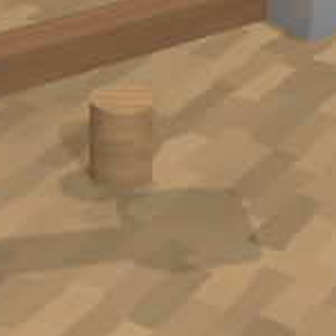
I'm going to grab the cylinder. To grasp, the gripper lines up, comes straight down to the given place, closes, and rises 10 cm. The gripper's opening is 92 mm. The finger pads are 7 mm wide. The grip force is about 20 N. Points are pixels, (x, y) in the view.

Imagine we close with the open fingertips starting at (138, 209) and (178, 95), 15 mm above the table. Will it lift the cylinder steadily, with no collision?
No.
